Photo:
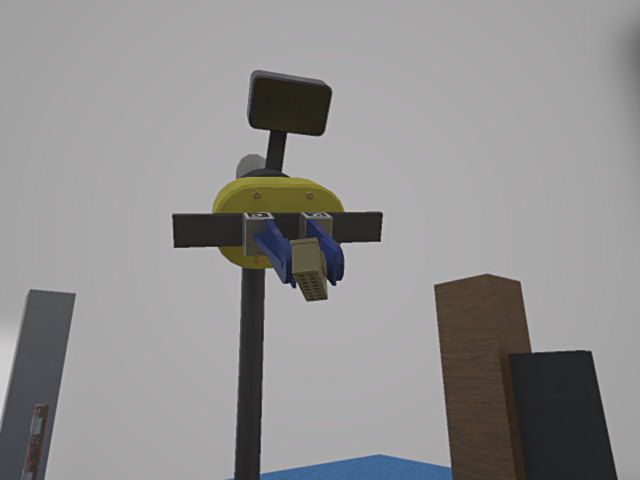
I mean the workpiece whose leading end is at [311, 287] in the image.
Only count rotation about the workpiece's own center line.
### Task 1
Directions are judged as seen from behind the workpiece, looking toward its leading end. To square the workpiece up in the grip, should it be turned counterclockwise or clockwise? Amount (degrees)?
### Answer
counterclockwise, 21°

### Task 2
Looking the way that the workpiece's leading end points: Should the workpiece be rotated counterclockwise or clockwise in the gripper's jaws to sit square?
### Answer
counterclockwise

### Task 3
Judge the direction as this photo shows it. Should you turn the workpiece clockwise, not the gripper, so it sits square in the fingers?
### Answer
yes
